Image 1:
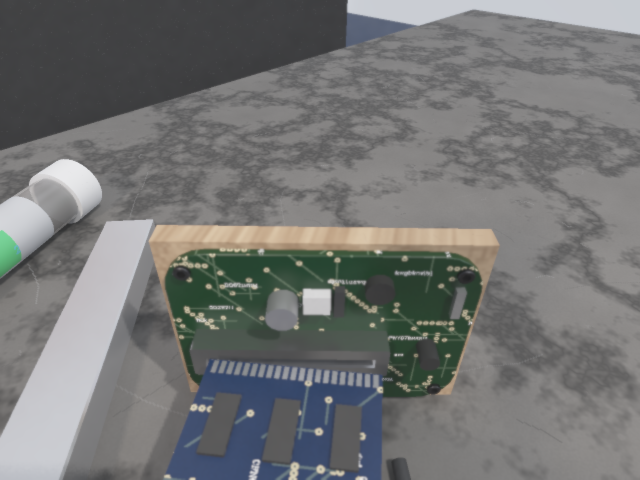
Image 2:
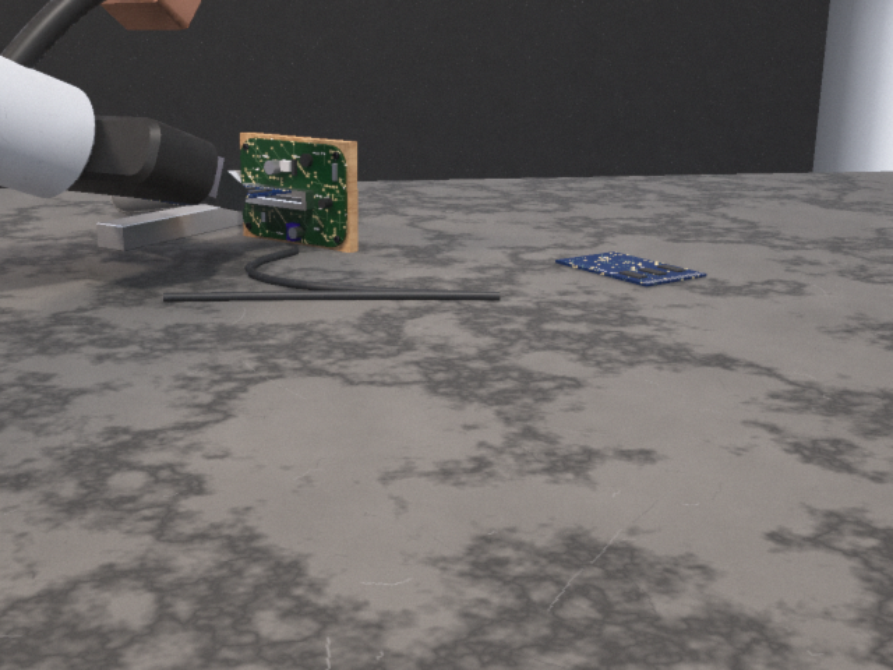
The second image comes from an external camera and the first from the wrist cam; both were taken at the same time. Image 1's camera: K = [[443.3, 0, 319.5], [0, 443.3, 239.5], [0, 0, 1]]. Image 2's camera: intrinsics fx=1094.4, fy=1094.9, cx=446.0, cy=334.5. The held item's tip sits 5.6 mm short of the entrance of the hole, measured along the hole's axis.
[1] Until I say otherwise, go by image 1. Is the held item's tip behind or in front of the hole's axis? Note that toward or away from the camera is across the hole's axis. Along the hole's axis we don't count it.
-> In front
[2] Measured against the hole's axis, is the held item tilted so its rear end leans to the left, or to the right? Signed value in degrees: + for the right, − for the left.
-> -7
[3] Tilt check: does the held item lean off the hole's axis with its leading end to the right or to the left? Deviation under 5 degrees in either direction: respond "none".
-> Right
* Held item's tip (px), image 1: (294, 368)
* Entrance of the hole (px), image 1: (290, 363)
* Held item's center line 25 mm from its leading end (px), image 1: (274, 468)
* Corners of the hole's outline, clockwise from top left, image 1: (207, 359), (373, 361), (372, 366), (208, 365)
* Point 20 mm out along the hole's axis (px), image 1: (285, 434)
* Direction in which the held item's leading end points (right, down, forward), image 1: [0.12, -0.60, 0.79]
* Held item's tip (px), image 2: (266, 188)
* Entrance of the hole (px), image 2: (271, 196)
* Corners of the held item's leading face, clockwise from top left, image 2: (242, 184), (291, 190), (291, 193), (242, 187)
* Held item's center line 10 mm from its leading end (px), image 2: (252, 190)
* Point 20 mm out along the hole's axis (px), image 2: (246, 200)
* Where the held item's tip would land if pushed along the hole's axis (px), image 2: (273, 187)
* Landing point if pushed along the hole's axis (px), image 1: (295, 350)
